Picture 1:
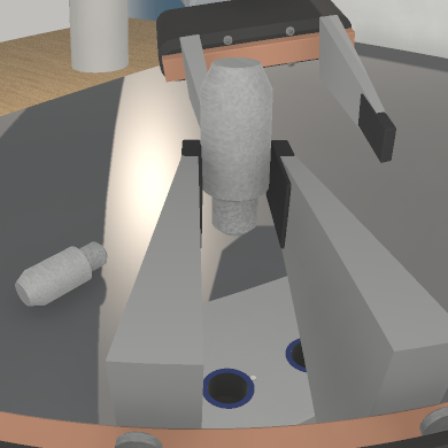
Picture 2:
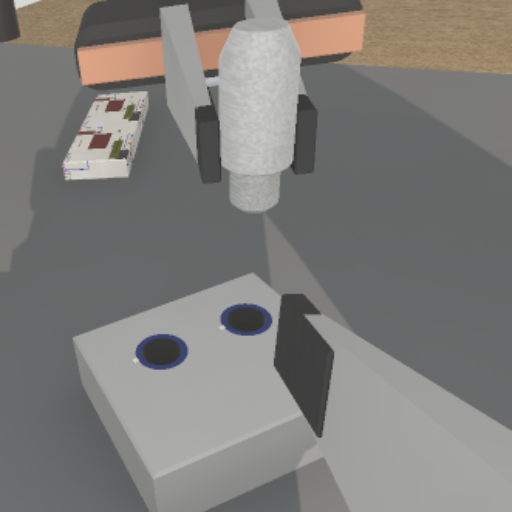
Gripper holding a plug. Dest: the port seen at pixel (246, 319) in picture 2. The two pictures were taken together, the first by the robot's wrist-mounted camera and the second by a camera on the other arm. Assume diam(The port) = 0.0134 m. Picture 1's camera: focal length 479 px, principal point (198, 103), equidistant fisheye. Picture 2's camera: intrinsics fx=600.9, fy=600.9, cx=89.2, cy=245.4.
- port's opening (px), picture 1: (227, 387)
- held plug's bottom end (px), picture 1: (234, 227)
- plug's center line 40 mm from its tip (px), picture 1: (236, 93)
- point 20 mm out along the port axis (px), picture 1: (231, 349)
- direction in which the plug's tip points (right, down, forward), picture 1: [0.01, 0.95, 0.30]
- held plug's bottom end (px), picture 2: (253, 204)
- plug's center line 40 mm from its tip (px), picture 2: (259, 60)
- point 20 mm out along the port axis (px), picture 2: (245, 272)
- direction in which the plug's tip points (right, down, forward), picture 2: [0.12, 0.83, 0.55]
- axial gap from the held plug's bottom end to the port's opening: 5.45 cm
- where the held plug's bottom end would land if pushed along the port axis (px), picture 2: (253, 352)
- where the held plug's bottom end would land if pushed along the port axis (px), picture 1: (225, 351)
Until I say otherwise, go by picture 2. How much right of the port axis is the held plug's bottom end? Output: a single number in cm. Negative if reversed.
0.25
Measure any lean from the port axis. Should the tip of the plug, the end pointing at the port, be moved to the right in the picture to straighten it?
Yes
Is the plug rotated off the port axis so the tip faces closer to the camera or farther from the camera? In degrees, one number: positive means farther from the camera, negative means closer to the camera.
2
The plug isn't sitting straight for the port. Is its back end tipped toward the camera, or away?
Toward
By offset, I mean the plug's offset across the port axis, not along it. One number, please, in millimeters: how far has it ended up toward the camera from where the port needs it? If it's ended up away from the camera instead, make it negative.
+16.5 mm
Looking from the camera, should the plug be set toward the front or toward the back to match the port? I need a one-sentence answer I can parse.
It should be set toward the back.
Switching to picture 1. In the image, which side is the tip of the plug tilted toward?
Right
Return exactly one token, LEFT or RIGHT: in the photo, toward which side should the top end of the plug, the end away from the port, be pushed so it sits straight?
RIGHT
